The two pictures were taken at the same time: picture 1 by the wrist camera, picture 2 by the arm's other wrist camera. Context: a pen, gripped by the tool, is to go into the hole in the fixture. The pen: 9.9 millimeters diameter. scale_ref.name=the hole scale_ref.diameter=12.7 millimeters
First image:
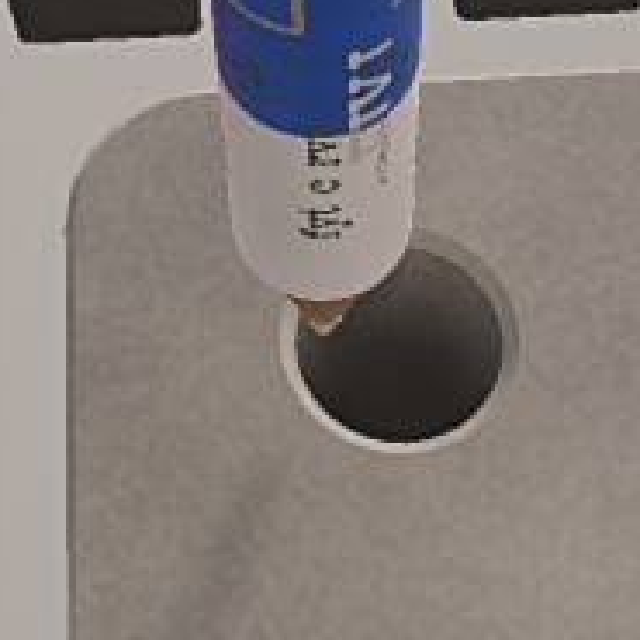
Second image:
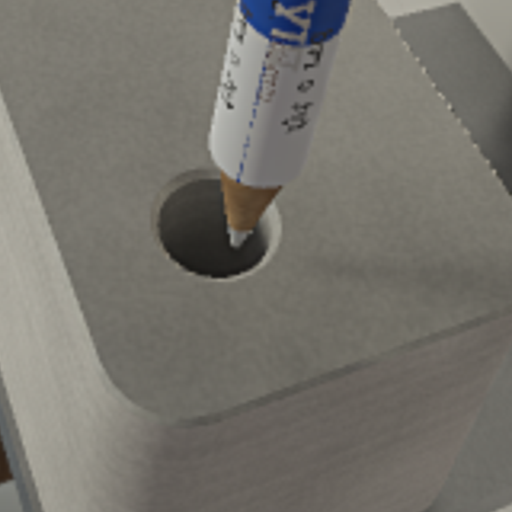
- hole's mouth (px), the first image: (398, 337)
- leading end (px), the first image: (323, 326)
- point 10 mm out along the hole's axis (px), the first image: (401, 271)
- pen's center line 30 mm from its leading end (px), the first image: (318, 100)
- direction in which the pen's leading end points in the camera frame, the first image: [0.07, 0.55, 0.83]
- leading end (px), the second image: (235, 243)
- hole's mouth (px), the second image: (216, 221)
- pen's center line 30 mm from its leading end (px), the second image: (281, 49)
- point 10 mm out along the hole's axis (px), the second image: (228, 164)
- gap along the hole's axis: 2.3 mm
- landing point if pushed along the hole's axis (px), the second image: (232, 256)
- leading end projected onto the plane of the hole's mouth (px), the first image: (324, 341)
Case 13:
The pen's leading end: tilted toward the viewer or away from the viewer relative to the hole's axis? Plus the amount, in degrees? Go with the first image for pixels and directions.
0 deg
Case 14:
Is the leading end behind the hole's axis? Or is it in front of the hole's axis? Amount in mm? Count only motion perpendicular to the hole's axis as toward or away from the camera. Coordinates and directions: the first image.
in front, 0.4 mm
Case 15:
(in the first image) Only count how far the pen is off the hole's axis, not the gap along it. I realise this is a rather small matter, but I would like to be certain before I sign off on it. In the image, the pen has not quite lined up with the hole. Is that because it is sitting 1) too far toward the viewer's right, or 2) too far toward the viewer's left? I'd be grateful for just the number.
2
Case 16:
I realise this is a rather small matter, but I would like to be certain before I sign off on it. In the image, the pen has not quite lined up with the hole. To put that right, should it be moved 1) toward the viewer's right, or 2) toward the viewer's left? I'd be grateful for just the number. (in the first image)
1
